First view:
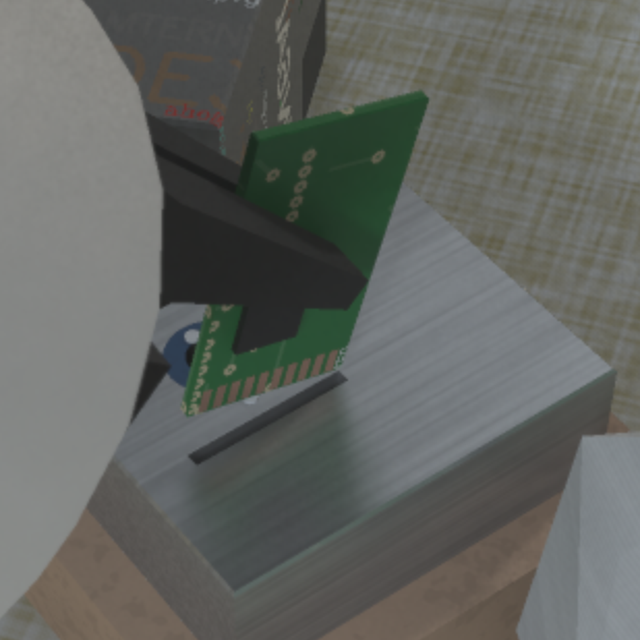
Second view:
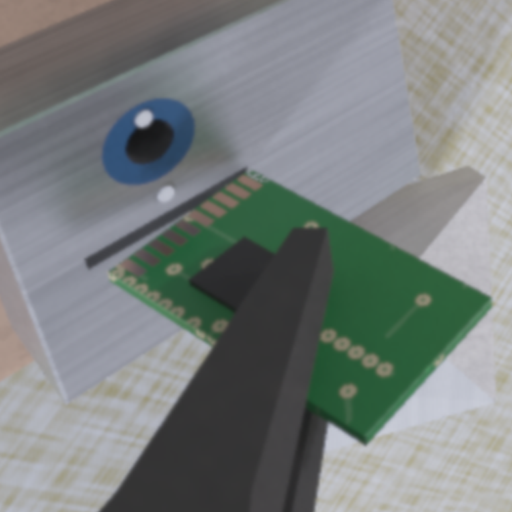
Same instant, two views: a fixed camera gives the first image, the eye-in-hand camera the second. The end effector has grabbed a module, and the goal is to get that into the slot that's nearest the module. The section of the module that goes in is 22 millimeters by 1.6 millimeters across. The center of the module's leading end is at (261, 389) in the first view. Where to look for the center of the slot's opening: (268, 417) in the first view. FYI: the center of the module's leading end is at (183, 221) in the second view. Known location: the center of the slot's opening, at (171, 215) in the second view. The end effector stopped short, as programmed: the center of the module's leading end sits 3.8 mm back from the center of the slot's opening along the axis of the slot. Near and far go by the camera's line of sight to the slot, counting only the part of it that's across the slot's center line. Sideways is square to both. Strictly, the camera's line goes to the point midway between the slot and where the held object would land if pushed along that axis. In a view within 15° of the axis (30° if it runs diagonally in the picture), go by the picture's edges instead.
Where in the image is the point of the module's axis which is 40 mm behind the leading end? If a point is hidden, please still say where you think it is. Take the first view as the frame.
(339, 124)
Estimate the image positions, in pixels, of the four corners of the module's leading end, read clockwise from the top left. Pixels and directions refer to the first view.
(180, 409), (333, 360), (340, 369), (187, 418)
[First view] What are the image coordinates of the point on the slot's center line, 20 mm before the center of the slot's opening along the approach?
(265, 301)
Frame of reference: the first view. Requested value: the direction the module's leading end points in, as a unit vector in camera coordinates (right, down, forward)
[-0.17, 0.66, 0.73]
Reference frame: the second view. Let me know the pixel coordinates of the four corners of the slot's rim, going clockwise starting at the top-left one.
(84, 258), (247, 165), (250, 176), (88, 270)
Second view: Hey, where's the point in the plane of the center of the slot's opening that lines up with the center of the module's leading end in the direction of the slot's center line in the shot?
(169, 207)
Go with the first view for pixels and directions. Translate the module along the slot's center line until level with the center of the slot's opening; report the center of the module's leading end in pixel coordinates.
(262, 410)
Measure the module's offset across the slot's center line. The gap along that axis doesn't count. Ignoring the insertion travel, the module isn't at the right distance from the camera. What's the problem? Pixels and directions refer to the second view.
It's too close to the camera.
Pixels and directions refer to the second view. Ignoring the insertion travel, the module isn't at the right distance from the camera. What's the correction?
Move it farther from the camera.
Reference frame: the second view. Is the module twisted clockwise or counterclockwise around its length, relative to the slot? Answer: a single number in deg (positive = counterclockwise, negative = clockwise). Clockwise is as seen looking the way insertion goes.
-3.4
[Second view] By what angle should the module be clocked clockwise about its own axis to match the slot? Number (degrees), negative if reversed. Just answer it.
-3.4
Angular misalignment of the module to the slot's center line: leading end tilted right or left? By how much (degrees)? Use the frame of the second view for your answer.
left, 10.2°
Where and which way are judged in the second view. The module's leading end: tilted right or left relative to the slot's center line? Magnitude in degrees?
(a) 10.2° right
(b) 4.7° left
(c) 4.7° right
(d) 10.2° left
d
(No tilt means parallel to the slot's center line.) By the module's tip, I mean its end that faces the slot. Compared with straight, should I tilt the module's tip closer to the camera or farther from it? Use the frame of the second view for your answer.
Farther from the camera.
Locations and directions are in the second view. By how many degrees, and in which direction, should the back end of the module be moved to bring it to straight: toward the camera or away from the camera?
8.6°, toward the camera
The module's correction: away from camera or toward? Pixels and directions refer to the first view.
Toward the camera.
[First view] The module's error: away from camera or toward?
Away from the camera.
